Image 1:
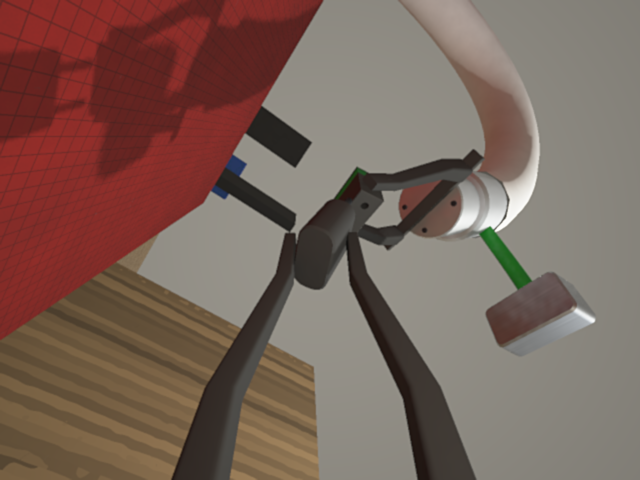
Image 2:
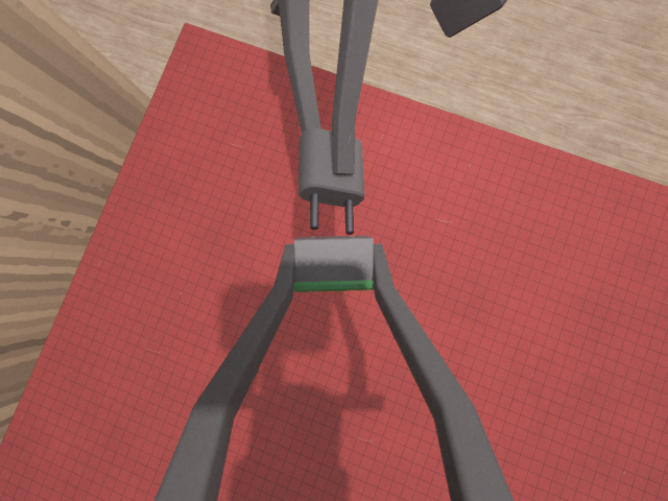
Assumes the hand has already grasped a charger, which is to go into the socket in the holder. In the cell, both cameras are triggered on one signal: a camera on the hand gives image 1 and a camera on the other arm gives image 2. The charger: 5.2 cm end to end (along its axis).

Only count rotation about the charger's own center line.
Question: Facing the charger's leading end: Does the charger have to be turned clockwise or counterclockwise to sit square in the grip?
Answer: clockwise
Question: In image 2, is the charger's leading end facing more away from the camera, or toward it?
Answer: toward
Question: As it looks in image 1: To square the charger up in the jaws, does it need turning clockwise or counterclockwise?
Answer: counterclockwise
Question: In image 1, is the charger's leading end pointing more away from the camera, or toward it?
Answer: away
